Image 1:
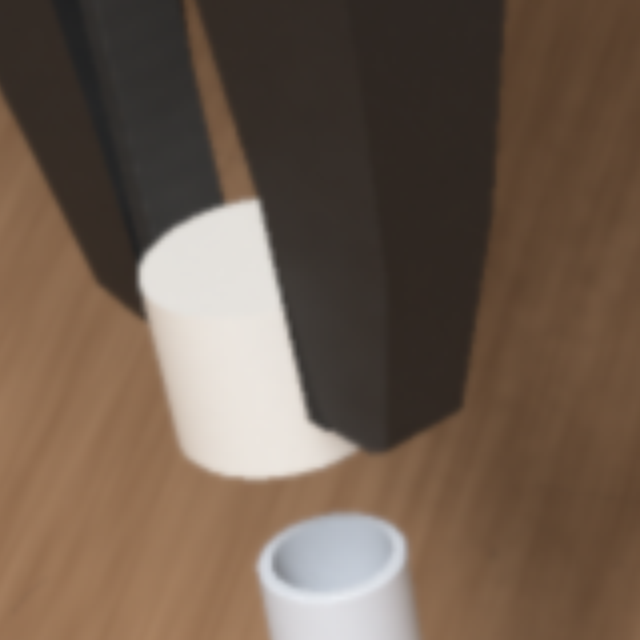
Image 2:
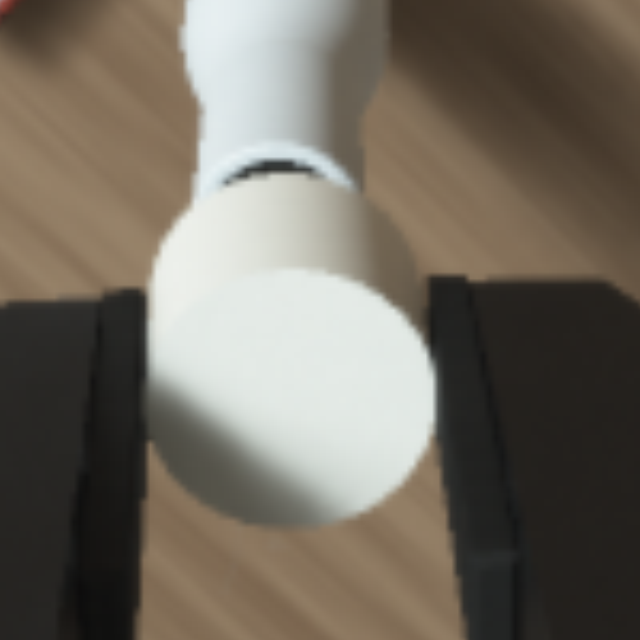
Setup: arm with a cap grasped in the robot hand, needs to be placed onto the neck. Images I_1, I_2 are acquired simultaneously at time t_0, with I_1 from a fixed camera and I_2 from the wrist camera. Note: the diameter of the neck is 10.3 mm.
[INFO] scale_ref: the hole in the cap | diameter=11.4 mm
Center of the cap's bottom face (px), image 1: (287, 417)
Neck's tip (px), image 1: (332, 555)
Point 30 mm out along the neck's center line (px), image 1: (267, 180)
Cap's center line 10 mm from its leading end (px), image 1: (259, 292)
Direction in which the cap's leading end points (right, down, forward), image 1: [0.14, 0.83, 0.54]
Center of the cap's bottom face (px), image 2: (285, 295)
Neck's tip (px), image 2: (278, 224)
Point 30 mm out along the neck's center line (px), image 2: (267, 485)
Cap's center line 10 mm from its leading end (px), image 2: (289, 377)
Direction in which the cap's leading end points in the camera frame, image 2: [-0.02, -0.44, 0.90]
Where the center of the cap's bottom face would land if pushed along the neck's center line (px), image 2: (288, 205)
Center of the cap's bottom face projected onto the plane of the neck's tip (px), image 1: (312, 559)
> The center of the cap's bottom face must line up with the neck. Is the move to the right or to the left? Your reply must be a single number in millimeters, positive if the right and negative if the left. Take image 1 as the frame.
+1.4
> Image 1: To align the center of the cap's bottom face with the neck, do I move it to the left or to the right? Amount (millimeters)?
1.4 mm right
